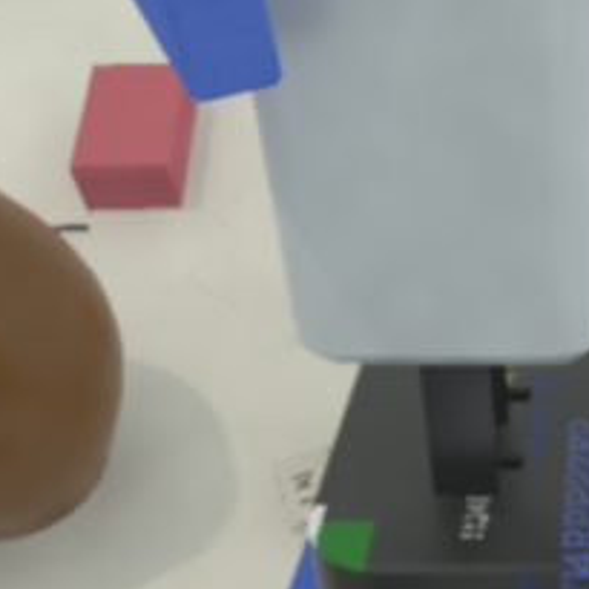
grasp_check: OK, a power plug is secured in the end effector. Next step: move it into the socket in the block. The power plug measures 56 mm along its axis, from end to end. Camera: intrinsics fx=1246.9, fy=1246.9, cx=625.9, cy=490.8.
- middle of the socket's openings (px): (492, 427)
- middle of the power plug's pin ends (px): (474, 457)
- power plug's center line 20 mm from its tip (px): (458, 279)
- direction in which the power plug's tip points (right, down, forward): [0.00, 0.81, 0.59]
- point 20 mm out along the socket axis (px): (478, 255)
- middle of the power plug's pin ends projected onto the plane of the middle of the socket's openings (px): (474, 460)
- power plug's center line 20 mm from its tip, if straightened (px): (458, 280)

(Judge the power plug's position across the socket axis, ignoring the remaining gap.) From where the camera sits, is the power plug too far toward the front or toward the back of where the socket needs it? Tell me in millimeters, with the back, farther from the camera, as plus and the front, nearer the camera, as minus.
-5.9 mm

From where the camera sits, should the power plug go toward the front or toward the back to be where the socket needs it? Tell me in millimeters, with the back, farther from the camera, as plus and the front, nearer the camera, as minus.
+5.9 mm

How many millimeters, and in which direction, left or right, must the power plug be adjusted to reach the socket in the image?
2.1 mm, right

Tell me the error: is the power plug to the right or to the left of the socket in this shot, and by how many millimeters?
To the left, 2.1 millimeters

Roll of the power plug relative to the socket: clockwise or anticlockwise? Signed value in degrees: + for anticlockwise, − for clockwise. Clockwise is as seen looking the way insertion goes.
0
